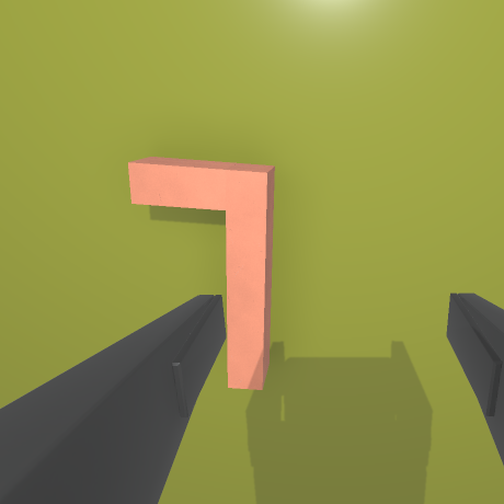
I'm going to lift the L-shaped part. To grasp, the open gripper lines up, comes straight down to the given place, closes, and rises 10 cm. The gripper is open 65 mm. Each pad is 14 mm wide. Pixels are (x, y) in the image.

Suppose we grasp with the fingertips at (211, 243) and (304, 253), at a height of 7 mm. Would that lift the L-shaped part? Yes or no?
Yes
